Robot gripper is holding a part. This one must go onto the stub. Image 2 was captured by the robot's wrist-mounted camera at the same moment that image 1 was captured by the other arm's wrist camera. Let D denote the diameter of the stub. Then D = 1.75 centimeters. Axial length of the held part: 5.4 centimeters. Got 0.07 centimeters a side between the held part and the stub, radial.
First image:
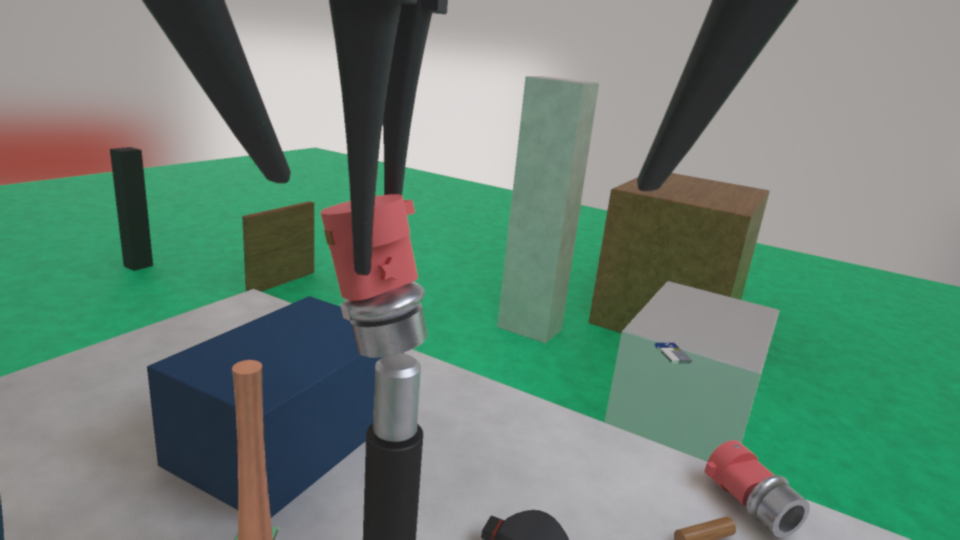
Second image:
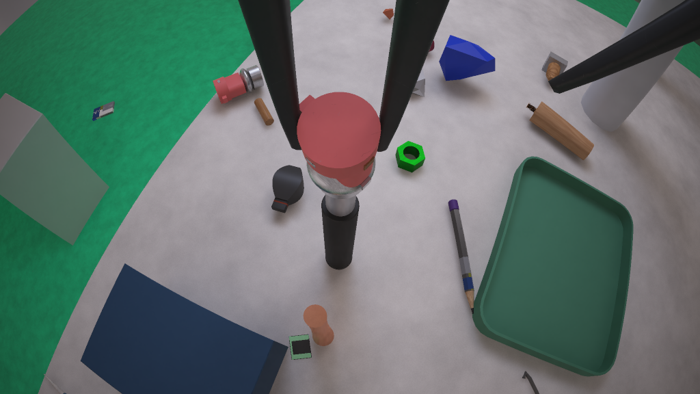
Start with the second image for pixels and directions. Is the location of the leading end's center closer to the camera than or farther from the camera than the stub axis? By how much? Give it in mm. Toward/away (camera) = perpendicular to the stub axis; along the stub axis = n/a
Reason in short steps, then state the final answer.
The second image: leading end at (341, 172), stub at (341, 176)
The first image: leading end at (392, 342), stub at (398, 361)
Let g be the gap along the axis, d the offset away from the second image's camera, and s the offset to the right in the second image
s ≈ 0.2 mm
In the second image it looks 2.0 mm out along the axis: 0.52 g + 0.86 d = 2.0
In the first image it looks 7.2 mm out along the axis: 0.87 g - 0.12 d - 0.47 s = 7.2
Solving: g = 8.0 mm, d = -2.5 mm
So: 2.5 mm closer

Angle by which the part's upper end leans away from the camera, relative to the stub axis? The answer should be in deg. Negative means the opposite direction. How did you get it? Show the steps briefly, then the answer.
Leading end at (341, 172)
50 mm back along its center line: (339, 132)
If it were straight, that would be at (344, 102)
The difference has a component of 26.9 px closer to the camera
At about 2.05 px/mm, that's 26.9 / 2.05 = 13.1 mm
Its upper end leans asin(13.1 / 50) = 15° that way, so its leading end points farther from the camera
So: -15

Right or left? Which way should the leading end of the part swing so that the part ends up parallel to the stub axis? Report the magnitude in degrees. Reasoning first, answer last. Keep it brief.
Leading end at (341, 172)
50 mm back along its center line: (339, 132)
If it were straight, that would be at (344, 102)
The difference has a component of 4.2 px left
At about 2.75 px/mm, that's 4.2 / 2.75 = 1.5 mm
Its upper end leans asin(1.5 / 50) = 2° that way, so its leading end points right
So: 2° left
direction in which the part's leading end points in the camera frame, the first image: [0.16, 0.95, 0.27]
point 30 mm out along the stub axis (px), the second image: (342, 141)
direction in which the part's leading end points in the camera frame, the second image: [0.00, 0.22, 0.98]
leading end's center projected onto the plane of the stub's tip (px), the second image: (341, 180)
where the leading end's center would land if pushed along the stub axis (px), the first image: (392, 360)

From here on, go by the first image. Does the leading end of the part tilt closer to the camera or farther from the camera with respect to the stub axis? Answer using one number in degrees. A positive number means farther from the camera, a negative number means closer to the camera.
-6
